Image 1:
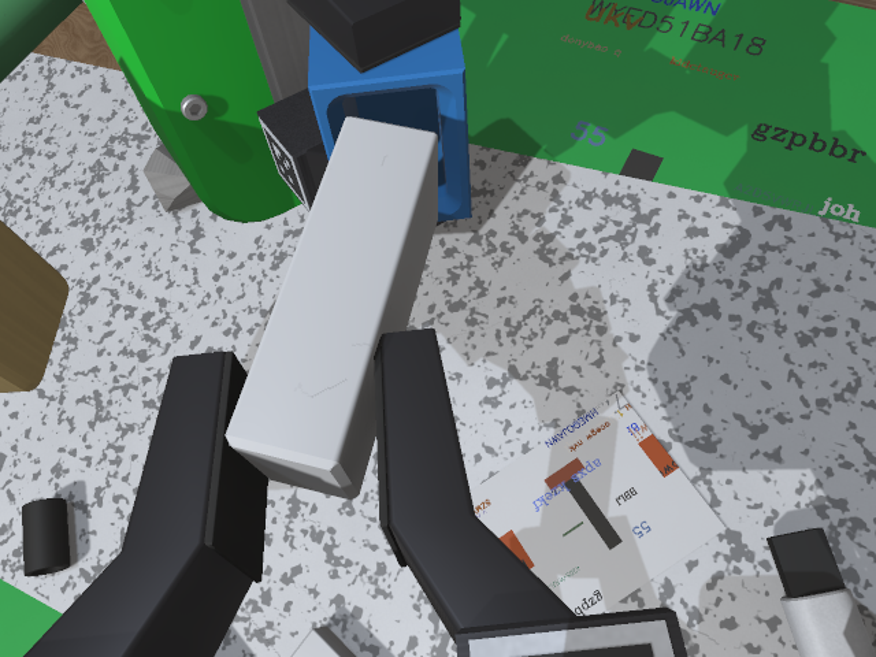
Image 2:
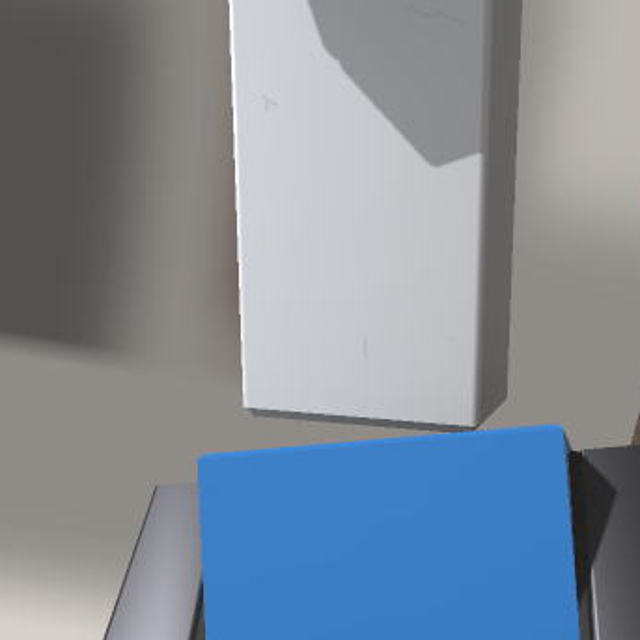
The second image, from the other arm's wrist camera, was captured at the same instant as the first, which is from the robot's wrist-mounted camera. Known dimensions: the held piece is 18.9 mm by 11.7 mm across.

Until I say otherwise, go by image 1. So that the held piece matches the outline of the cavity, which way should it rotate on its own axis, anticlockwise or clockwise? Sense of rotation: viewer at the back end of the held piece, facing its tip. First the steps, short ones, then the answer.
Across its tip, its midline runs from (360, 160) to (434, 175)
Matched to the cavity, that would run from (360, 163) to (434, 173)
So it's rolled about 5° clockwise
Answer: anticlockwise

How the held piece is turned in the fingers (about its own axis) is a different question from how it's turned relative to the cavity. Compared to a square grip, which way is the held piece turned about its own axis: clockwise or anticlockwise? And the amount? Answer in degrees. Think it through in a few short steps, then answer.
Across its tip, its midline runs from (360, 160) to (434, 175)
Square in the fingers, that would run from (360, 162) to (434, 174)
So it's rolled about 4° clockwise
Answer: 4° clockwise

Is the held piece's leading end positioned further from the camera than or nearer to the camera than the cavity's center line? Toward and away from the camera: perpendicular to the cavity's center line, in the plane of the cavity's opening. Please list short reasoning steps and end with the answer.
Image 1: tip at (397, 168), cavity at (399, 161)
Image 2: tip at (382, 411), cavity at (407, 449)
Let g be the gap along the axis, d the offset away from image 1's camera, and s the offset to the right in image 1
s ≈ -0.4 mm
In image 1 it looks 0.8 mm out along the axis: 0.67 g + 0.74 d = 0.8
In image 2 it looks 3.2 mm out along the axis: 1.0 g + 0.03 d - 0.09 s = 3.2
Solving: g = 3.2 mm, d = -1.8 mm
Answer: nearer

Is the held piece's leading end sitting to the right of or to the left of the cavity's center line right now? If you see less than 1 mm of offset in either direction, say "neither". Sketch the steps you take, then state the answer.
Tip at (397, 168), cavity at (399, 161)
Gap along the axis ≈ 3.2 mm
Pushed straight in, it lands at (396, 151)
Its miss has a component of 2.9 px to the left
Scale that way ≈ 7.24 px/mm
Offset = 2.9 / 7.24 = 0.4 mm
Answer: neither

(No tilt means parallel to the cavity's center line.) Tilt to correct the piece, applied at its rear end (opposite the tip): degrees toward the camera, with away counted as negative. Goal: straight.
10°

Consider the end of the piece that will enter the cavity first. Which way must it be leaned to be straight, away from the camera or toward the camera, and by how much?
Away from the camera, 10°

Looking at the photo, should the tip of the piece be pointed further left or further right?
It should be pointed further left.

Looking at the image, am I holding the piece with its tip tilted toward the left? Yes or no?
No
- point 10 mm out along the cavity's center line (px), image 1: (403, 214)
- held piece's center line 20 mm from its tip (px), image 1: (354, 297)
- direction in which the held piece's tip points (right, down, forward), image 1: [0.23, -0.89, 0.39]
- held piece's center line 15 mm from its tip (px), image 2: (383, 225)
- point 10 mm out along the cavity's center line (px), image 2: (399, 330)
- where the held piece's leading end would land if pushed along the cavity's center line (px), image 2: (385, 450)

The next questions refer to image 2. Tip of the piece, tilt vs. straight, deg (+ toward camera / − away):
-20°
